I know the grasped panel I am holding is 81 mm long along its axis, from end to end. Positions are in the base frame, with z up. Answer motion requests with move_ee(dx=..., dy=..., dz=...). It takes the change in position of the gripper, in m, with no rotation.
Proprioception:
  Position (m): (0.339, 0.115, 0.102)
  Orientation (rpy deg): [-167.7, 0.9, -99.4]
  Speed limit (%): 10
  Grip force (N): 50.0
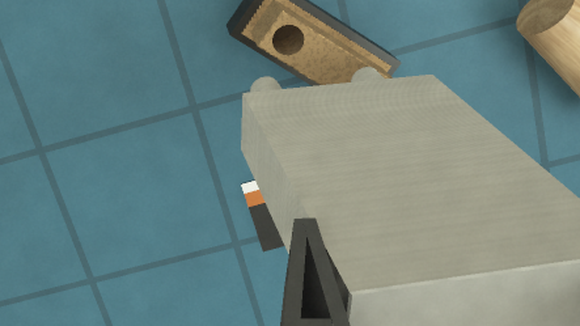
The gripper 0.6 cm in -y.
move_ee(dx=0.000, dy=-0.006, dz=0.000)
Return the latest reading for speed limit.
10%
